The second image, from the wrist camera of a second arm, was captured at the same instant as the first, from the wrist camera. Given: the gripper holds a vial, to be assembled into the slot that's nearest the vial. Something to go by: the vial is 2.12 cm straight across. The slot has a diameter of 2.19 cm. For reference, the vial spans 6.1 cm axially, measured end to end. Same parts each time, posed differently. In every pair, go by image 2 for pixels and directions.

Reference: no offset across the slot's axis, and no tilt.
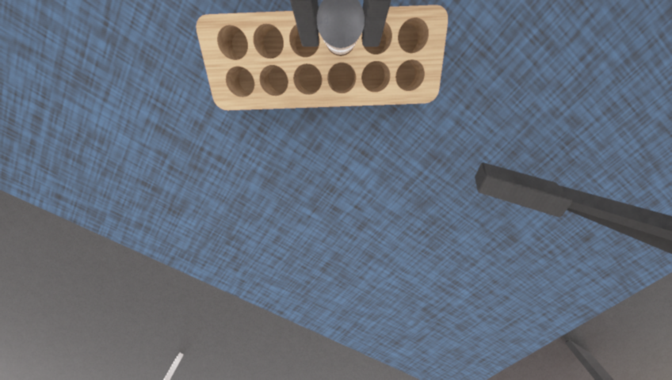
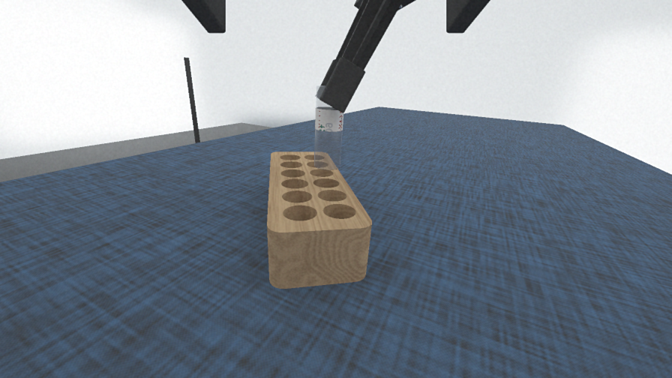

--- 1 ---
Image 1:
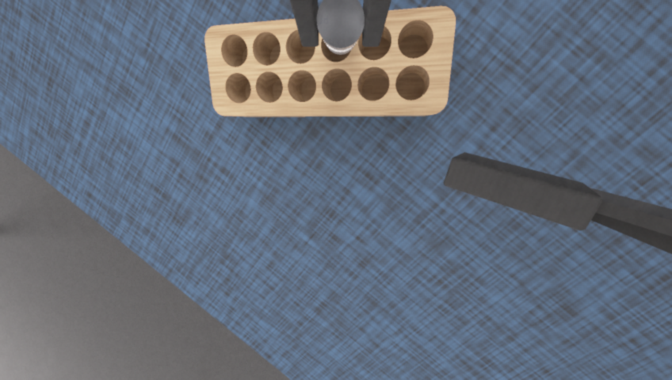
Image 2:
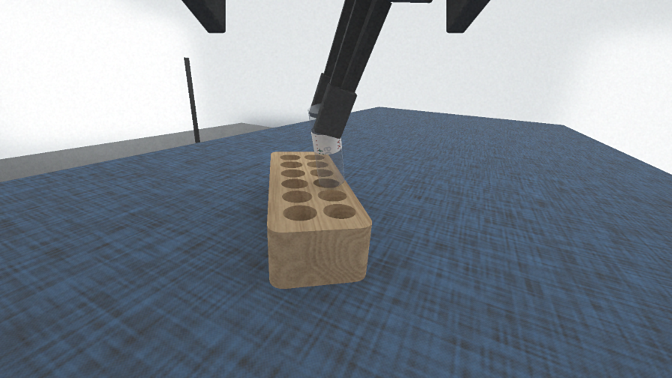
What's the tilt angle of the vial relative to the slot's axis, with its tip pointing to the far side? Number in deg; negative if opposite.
14

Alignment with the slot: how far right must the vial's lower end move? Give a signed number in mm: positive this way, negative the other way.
-4.5

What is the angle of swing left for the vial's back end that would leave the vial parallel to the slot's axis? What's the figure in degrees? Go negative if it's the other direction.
-8

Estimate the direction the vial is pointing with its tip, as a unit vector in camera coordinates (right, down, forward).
[0.09, 0.81, 0.58]
